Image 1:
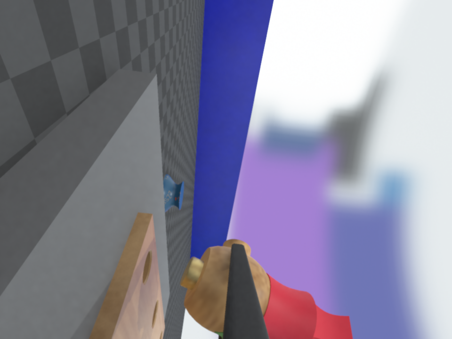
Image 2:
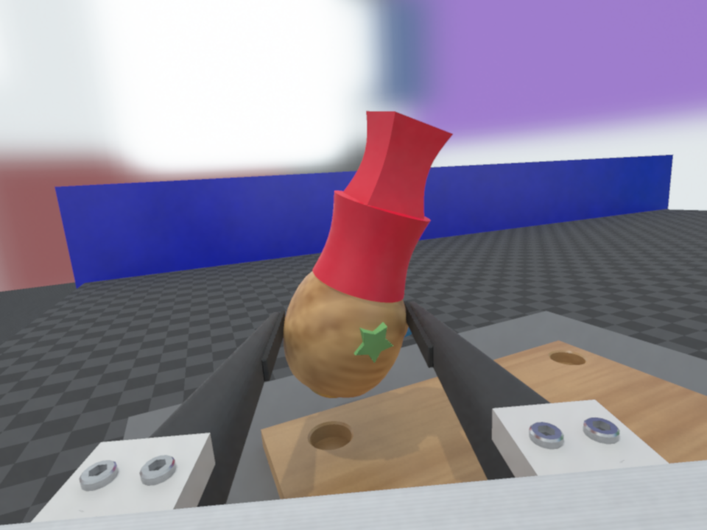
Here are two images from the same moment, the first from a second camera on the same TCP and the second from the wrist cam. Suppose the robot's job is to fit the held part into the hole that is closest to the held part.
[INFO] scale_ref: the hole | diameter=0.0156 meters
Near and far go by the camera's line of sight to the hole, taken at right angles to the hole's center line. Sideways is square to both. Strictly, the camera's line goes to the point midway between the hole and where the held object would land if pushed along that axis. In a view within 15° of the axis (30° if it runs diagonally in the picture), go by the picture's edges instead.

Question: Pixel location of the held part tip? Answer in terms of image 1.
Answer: (186, 270)
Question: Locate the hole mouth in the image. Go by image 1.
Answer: (147, 267)
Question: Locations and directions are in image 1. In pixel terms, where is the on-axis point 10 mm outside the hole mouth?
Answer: (167, 268)
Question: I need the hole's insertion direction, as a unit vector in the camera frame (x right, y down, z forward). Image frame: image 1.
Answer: [-0.99, -0.11, -0.06]
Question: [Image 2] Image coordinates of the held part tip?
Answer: (326, 385)
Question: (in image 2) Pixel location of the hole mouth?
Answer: (330, 434)
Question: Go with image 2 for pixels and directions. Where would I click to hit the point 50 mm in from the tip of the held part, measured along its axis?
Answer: (366, 256)
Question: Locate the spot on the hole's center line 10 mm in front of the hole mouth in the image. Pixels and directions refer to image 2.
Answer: (328, 410)
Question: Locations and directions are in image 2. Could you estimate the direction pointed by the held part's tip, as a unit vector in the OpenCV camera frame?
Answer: [-0.28, 0.93, 0.25]
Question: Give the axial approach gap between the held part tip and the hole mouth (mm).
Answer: 20 mm
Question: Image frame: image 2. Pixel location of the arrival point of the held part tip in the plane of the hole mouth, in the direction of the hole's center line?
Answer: (330, 434)
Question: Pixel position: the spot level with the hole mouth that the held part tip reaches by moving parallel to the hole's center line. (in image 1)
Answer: (147, 266)
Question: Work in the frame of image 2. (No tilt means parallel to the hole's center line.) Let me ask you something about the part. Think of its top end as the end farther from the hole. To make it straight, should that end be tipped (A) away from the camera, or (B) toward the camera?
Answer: A
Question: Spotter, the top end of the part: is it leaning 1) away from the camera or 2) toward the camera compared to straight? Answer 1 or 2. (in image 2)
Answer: 2
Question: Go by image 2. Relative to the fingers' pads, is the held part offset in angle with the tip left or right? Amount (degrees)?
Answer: Left, 20 deg
